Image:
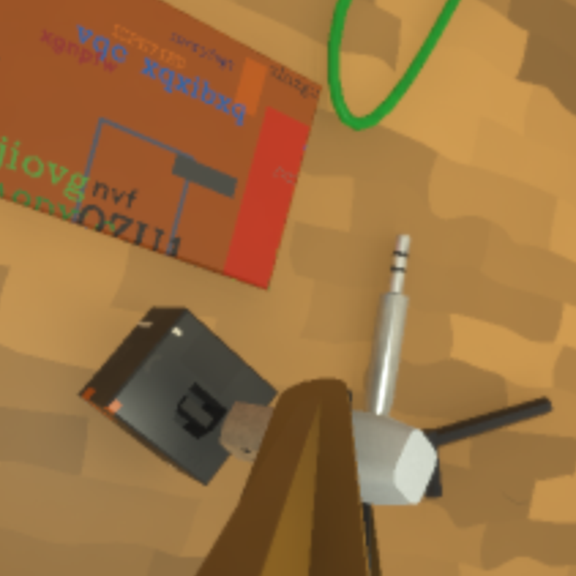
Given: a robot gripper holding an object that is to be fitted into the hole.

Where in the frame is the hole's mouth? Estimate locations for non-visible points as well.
(198, 413)
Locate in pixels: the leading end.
(237, 432)
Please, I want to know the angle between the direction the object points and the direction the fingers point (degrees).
55
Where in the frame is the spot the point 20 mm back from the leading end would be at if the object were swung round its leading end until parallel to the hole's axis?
(292, 452)
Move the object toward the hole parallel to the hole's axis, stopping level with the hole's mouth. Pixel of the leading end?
(208, 421)
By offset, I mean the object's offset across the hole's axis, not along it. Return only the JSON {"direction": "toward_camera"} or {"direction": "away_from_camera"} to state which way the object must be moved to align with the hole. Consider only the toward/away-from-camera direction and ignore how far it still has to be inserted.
{"direction": "toward_camera"}
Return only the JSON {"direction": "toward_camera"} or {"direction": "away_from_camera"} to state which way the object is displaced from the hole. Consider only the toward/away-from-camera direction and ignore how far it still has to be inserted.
{"direction": "away_from_camera"}
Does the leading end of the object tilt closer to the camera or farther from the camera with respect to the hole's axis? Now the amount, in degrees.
20° closer
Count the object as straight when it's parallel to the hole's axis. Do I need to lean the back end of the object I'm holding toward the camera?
Yes.
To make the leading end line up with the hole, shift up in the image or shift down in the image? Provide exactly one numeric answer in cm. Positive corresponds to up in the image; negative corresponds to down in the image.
+0.08
